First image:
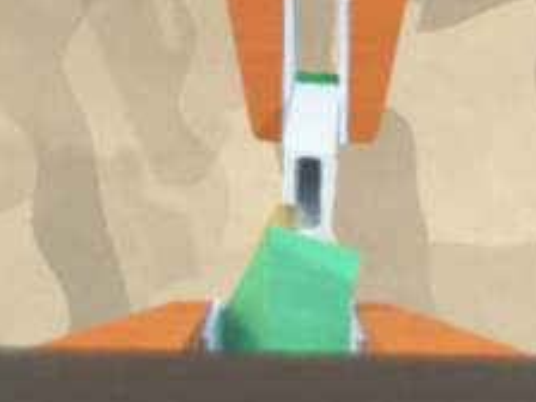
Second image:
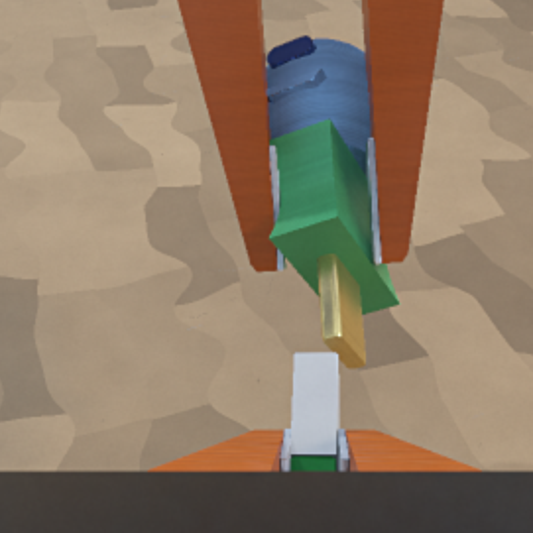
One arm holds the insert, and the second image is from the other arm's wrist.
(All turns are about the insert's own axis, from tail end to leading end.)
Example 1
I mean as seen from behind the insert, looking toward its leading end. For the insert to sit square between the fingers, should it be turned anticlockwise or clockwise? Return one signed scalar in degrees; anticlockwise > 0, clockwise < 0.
22
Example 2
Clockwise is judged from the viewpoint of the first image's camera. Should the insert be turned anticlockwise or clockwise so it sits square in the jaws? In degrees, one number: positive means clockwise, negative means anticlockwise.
-22
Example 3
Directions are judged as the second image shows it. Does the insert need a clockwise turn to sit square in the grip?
Yes
